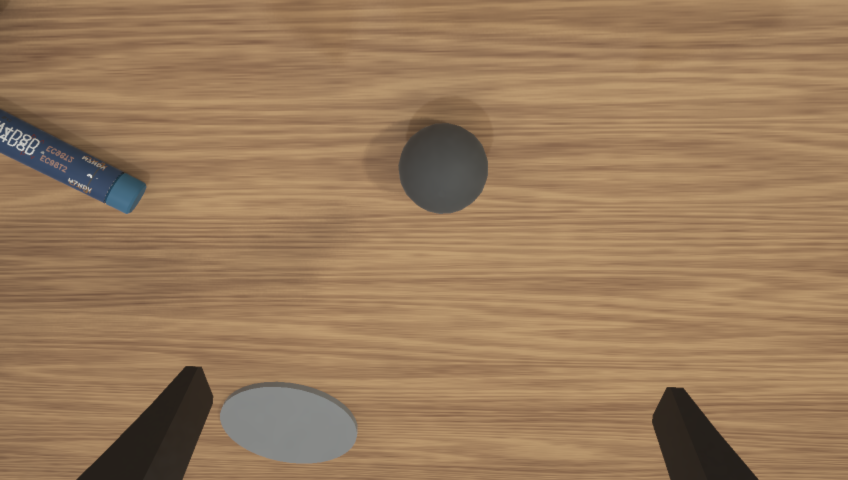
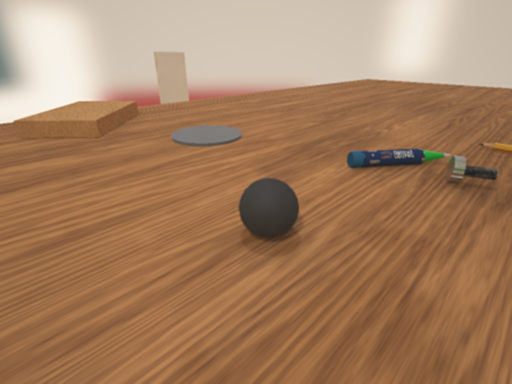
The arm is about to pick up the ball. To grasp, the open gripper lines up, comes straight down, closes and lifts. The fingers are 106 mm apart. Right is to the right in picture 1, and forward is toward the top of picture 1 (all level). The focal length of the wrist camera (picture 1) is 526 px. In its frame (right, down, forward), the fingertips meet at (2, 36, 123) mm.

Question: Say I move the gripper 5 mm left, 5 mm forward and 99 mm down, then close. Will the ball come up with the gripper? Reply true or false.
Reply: false

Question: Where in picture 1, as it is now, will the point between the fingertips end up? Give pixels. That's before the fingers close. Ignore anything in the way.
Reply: (425, 160)

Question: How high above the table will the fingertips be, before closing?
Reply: 33 mm
